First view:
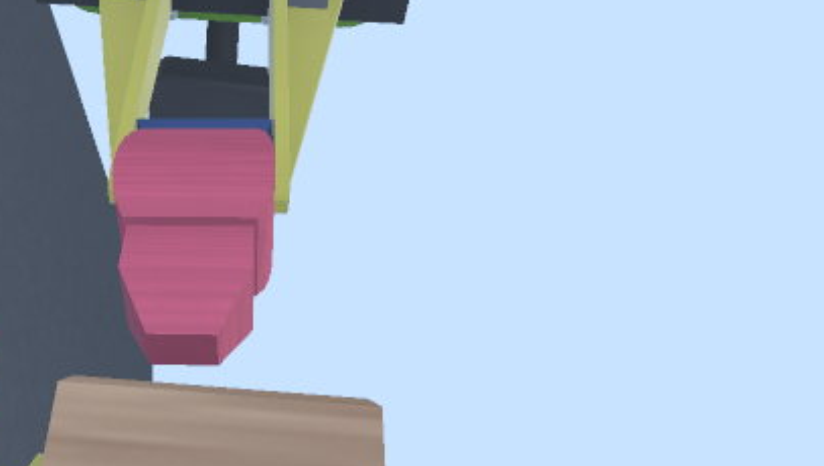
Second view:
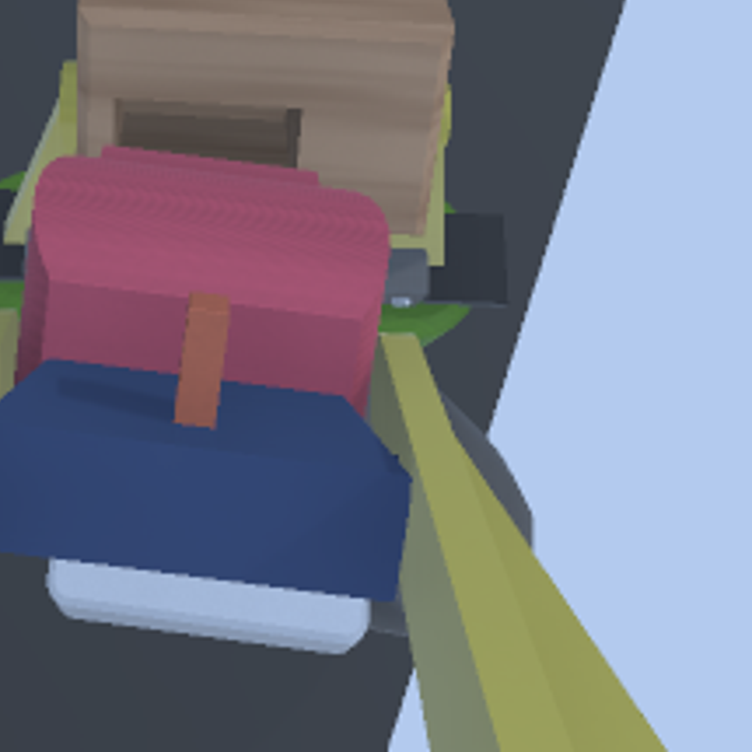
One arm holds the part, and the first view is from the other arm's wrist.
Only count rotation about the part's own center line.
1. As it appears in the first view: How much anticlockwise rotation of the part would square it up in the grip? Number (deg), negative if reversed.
-4

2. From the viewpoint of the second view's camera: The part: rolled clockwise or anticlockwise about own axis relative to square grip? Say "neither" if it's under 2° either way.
clockwise
